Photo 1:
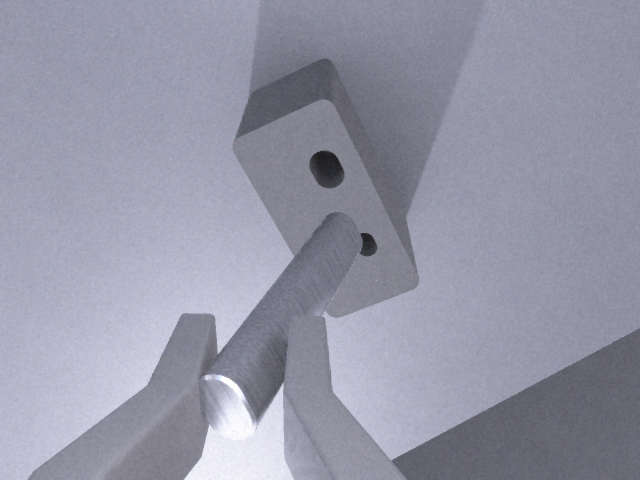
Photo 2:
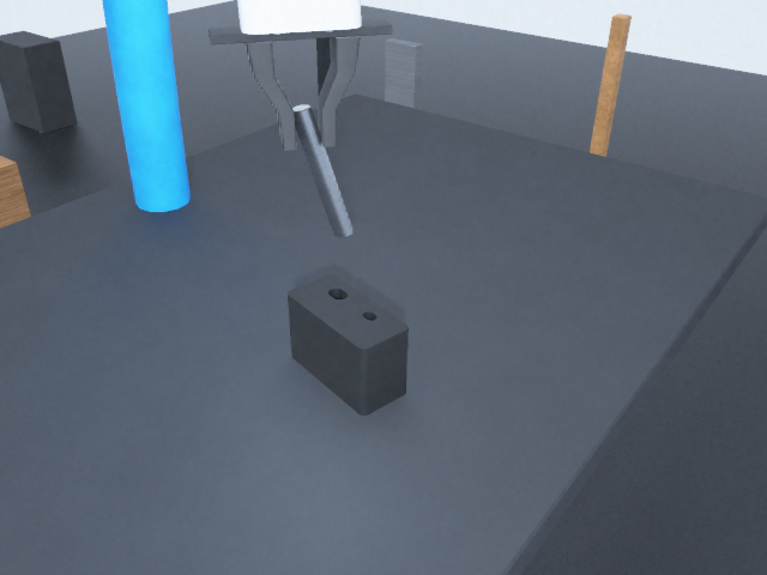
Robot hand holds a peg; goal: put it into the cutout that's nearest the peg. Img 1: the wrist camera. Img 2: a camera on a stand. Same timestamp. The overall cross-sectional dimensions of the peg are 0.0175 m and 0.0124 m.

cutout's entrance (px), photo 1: [326, 169]
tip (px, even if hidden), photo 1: [342, 234]
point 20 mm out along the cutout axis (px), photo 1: [326, 190]
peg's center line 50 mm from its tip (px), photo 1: [297, 300]
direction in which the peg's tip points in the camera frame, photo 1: [0.30, -0.38, 0.88]
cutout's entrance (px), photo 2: [338, 294]
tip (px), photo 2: [344, 233]
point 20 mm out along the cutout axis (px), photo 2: [337, 272]
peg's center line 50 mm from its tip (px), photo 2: [323, 174]
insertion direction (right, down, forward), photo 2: [-0.01, 0.85, 0.53]
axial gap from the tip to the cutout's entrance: 54.2 mm
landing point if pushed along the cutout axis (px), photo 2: [345, 293]
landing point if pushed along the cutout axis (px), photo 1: [340, 171]

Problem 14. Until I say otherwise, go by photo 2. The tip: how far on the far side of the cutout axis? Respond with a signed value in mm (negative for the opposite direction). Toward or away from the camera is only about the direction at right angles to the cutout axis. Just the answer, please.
+0.3

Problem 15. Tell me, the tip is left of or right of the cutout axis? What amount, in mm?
right, 5.8 mm

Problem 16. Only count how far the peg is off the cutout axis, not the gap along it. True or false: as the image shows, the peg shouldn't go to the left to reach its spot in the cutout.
False

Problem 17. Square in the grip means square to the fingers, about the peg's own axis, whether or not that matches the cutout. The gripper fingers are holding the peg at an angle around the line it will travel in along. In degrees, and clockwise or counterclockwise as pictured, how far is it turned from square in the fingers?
28.5 degrees, counterclockwise

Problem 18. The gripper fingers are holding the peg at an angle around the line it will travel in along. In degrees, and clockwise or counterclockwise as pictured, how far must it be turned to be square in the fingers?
28.5 degrees, clockwise

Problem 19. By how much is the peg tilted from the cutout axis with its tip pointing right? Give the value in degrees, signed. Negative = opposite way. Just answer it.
+16.7

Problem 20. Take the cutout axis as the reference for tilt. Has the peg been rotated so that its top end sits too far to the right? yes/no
no

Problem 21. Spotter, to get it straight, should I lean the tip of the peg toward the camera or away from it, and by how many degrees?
Away from the camera, 2.6°
